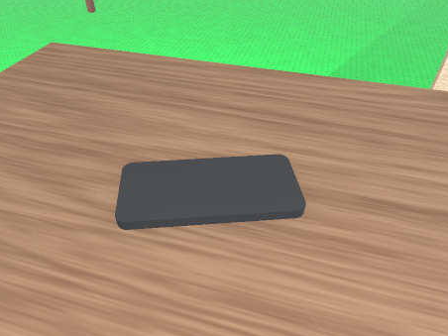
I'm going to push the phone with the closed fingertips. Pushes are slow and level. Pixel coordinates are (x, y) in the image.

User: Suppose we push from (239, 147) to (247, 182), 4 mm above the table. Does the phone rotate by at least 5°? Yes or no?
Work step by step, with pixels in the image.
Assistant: In the image, it goes mostly down.
The center of mass is at (209, 188).
The push's line passes right of the center of mass.
Pushing down, right of the center of mass, turns it clockwise.
Answer: Yes
